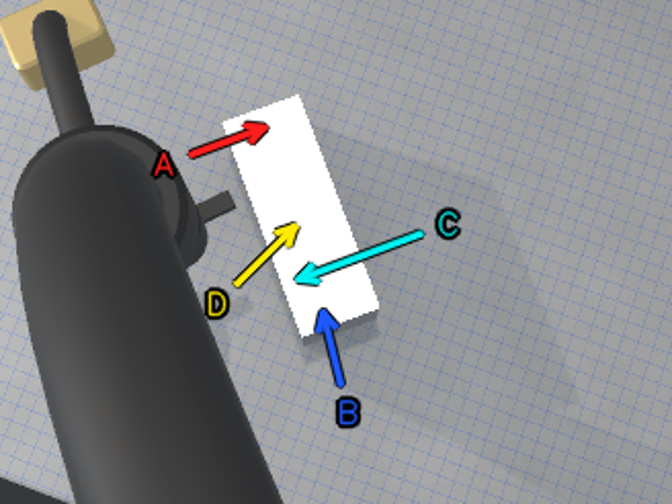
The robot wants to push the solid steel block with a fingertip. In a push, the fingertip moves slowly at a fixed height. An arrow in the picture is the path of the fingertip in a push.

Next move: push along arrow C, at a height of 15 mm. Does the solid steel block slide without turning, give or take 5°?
No
